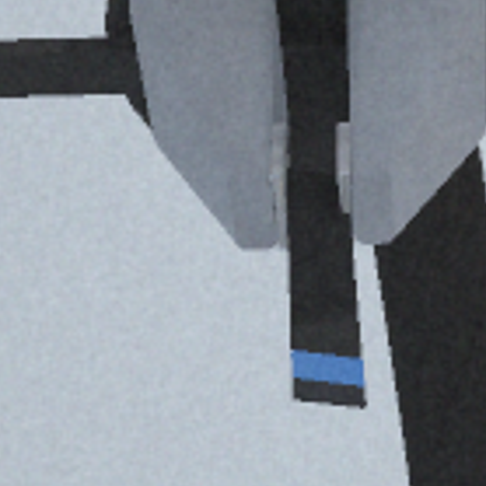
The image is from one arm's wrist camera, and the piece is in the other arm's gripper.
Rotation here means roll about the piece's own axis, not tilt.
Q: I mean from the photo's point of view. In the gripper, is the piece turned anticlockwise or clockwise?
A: clockwise

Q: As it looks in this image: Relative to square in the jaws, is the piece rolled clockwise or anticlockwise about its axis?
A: clockwise

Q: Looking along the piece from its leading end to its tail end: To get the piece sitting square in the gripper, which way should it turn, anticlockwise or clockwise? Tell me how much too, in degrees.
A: anticlockwise, 19°
